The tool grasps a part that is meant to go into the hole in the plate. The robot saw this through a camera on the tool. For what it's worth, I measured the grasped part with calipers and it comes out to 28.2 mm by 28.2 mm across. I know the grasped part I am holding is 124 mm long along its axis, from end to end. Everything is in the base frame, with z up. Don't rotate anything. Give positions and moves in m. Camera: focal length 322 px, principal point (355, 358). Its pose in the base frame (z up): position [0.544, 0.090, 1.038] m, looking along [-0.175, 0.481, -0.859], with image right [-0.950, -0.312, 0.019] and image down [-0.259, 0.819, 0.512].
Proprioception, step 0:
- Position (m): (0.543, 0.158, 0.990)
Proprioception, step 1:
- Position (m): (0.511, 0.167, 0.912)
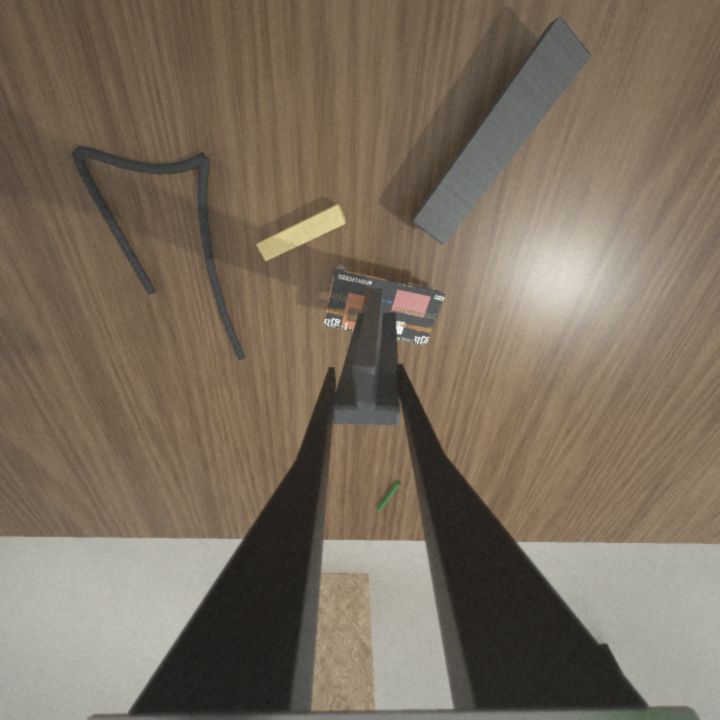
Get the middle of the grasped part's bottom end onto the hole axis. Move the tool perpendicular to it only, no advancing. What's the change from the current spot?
(0.004, 0.006, 0.000)
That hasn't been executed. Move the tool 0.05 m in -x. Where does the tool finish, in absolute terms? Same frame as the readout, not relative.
(0.461, 0.167, 0.912)
